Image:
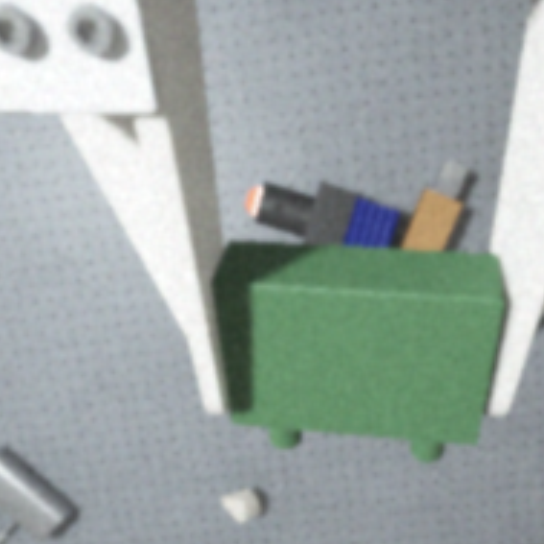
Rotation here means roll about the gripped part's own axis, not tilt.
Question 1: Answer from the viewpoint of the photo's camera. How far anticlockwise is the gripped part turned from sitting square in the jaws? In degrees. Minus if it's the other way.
-7.3
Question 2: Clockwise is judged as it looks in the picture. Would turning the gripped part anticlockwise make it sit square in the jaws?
Yes
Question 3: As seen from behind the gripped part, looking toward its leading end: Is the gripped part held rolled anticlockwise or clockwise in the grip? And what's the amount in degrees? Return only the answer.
7.3° clockwise
